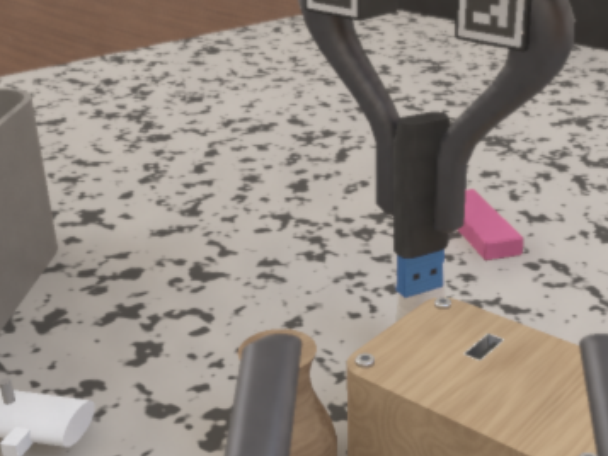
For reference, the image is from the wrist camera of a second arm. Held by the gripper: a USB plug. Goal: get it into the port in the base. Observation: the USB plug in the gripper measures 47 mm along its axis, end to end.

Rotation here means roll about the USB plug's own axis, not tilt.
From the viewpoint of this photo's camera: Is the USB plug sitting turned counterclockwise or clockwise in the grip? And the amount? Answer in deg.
22.7° clockwise

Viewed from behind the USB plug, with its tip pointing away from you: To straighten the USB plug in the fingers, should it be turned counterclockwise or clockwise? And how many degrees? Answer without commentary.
22.7° counterclockwise

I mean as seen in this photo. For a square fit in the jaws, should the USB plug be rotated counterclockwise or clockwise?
Counterclockwise
